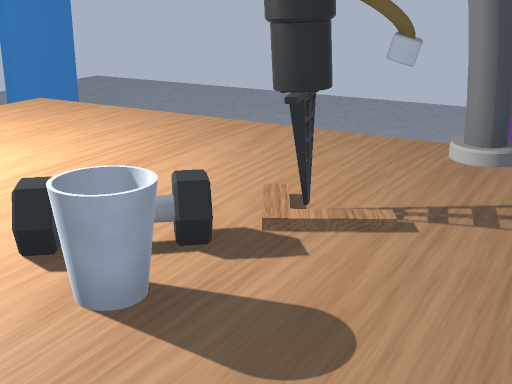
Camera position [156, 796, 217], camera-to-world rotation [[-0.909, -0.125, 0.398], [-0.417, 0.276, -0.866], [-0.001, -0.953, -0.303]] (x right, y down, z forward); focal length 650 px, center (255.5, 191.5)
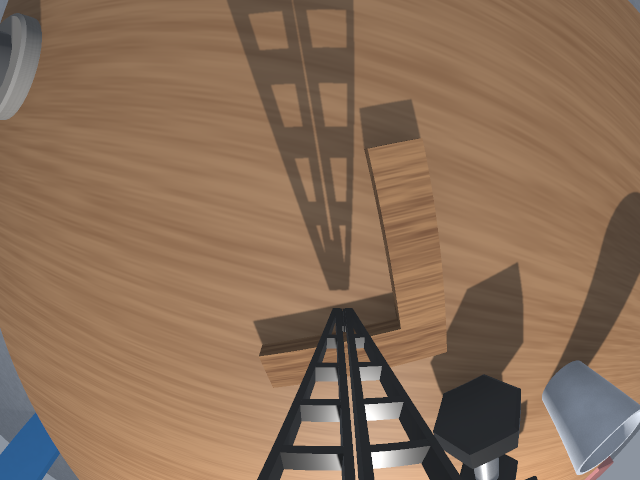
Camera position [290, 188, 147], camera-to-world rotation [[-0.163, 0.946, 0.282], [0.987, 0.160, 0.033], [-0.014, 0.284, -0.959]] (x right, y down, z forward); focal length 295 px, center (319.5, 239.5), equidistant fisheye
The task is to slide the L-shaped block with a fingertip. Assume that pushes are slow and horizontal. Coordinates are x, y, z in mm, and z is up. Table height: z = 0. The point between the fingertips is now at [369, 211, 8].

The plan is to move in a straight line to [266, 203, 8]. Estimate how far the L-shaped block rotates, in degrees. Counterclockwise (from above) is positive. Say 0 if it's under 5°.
0
